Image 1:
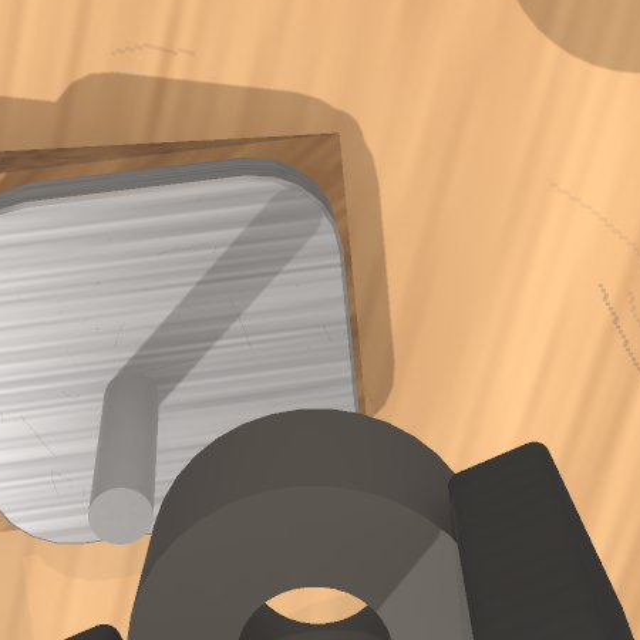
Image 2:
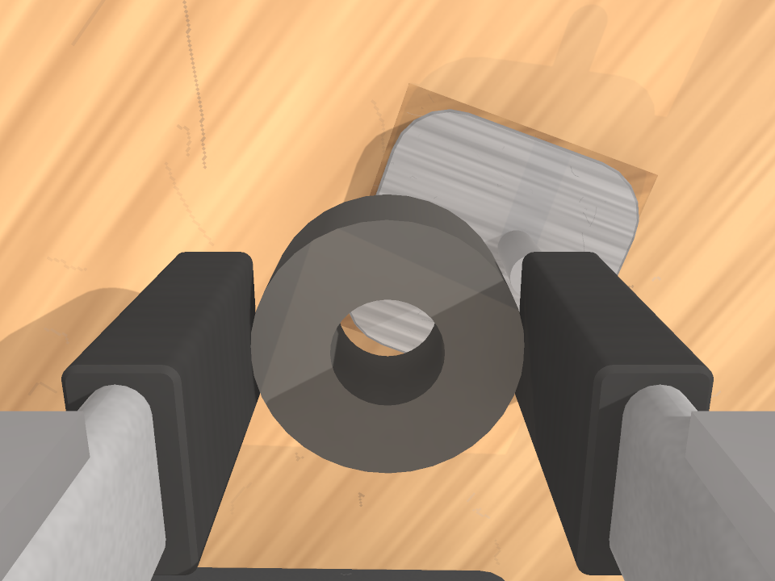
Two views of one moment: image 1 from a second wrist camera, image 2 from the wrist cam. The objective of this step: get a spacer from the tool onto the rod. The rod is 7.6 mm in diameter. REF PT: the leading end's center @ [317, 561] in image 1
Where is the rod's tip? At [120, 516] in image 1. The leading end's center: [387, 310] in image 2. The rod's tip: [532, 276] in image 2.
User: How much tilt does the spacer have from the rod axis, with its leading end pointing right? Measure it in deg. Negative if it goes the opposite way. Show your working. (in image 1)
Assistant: Leading end at [317, 561]
10 mm back along its center line: [316, 621]
If it were straight, that would be at [327, 626]
The difference has a component of 11.2 px left
At about 10.82 px/mm, that's 11.2 / 10.82 = 1.0 mm
Its rear end leans asin(1.0 / 10) = 6° that way, so its leading end points right
Answer: 6

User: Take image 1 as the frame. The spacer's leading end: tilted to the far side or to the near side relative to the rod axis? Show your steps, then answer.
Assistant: Leading end at [317, 561]
10 mm back along its center line: [316, 621]
If it were straight, that would be at [327, 626]
The difference has a component of 5.4 px to the near side
At about 9.23 px/mm, that's 5.4 / 9.23 = 0.6 mm
Its rear end leans asin(0.6 / 10) = 3° that way, so its leading end points to the far side
Answer: Far side

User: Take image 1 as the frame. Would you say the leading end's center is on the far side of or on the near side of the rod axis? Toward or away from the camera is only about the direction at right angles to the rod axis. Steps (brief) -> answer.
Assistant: Image 1: leading end at [317, 561], rod at [120, 516]
Image 2: leading end at [387, 310], rod at [532, 276]
Let g be the gap along the axis, d the offset away from image 1's camera, and s the offset to the right in image 1
s ≈ 21.0 mm
In image 1 it looks 3.4 mm out along the axis: 0.54 g + 0.83 d - 0.1 s = 3.4
In image 2 it looks -6.0 mm out along the axis: 0.23 g - 0.53 d - 0.82 s = -6.0
Solving: g = 25.6 mm, d = -10.0 mm
Answer: Near side

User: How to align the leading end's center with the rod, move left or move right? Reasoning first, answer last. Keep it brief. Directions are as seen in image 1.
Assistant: Leading end at [317, 561], rod at [120, 516]
Gap along the axis ≈ 25.3 mm
Pushed straight on, it lands at [298, 433]
Its miss has a component of 179.3 px right
Scale that way ≈ 8.53 px/mm
Offset = 179.3 / 8.53 = 21.0 mm
Answer: Left
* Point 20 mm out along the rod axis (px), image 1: [110, 625]
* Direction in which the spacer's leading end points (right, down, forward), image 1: [0.00, -0.23, 0.97]
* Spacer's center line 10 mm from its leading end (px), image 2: [387, 337]
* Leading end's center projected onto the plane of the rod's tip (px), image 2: [397, 274]
